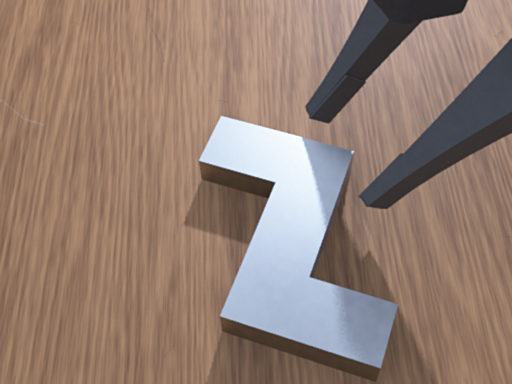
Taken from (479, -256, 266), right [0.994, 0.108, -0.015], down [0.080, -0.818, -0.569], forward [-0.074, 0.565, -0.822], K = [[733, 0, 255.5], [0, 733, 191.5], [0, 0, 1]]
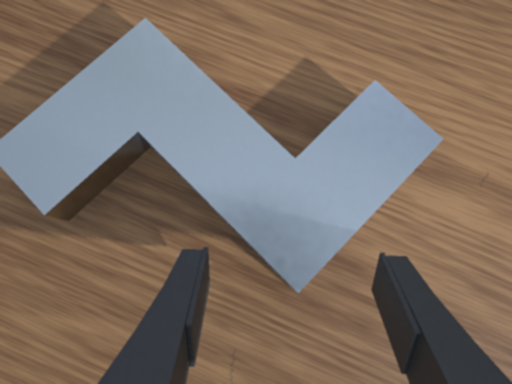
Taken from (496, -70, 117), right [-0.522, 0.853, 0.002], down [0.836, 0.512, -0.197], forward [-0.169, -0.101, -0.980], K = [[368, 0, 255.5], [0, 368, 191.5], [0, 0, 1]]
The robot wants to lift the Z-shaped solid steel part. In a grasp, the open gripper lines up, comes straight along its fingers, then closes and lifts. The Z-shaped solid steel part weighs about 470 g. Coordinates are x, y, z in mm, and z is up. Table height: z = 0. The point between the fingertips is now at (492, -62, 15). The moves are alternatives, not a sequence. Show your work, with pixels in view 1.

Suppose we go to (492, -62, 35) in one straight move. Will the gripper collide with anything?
Path of the gripper's tip: (342, 158) to (346, 127)
Height above the table: 15 mm to 35 mm
Nothing is in the way.
Answer: No

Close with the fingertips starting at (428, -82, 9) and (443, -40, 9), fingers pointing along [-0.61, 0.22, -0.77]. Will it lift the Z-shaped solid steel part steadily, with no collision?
Open fingertips: (189, 193) and (237, 120)
Their height above the table: 9 mm
Way in: clear.
The fingers overlap it by 12 mm from their tips.
Width at the pads: 29 mm
Once gripped, the pads press on it about 5° from head-on.
Weight: about 470 g
Center of mass: (291, 236)
That's more twist than the pads can resist.
Answer: No

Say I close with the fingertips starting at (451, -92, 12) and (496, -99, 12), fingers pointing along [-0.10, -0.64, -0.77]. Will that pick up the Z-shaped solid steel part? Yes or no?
Open fingertips: (241, 213) and (348, 236)
Their height above the table: 12 mm
Way in: clear.
The fingers overlap it by 9 mm from their tips.
Width at the pads: 27 mm
Once gripped, the pads press on it about 5° from head-on.
Weight: about 470 g
Center of mass: (291, 236)
The pads can hold that.
Answer: Yes

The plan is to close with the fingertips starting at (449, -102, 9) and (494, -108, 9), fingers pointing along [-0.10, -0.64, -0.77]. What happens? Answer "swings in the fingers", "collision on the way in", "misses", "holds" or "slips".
Open fingertips: (233, 236) and (341, 260)
Their height above the table: 9 mm
Way in: clear.
The fingers overlap it by 12 mm from their tips.
Width at the pads: 27 mm
Once gripped, the pads press on it about 5° from head-on.
Weight: about 470 g
Center of mass: (291, 236)
The pads can hold that.
Answer: holds
